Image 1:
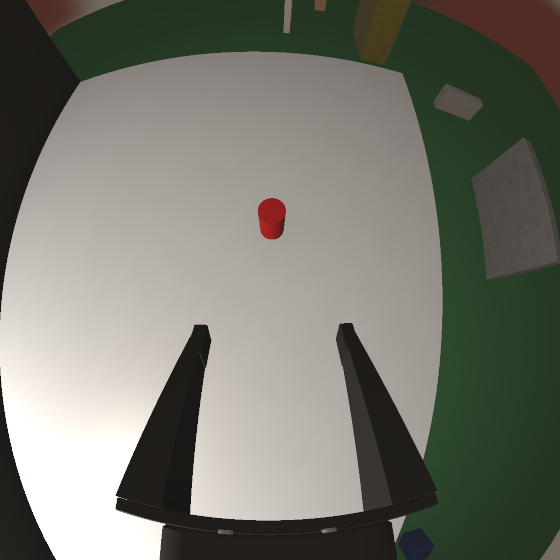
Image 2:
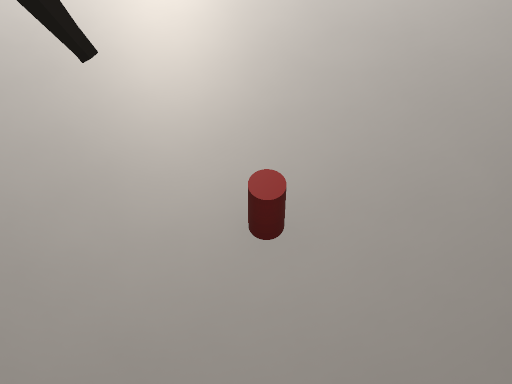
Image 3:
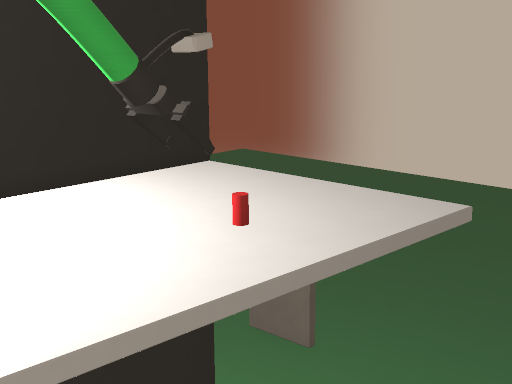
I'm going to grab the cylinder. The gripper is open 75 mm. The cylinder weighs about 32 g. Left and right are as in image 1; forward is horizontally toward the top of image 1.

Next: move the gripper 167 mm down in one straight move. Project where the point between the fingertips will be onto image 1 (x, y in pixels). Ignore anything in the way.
[273, 326]

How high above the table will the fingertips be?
-19 mm

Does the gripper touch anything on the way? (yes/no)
yes

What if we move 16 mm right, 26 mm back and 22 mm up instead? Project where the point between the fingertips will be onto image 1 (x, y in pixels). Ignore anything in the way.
[306, 385]

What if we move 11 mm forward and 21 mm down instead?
[273, 315]
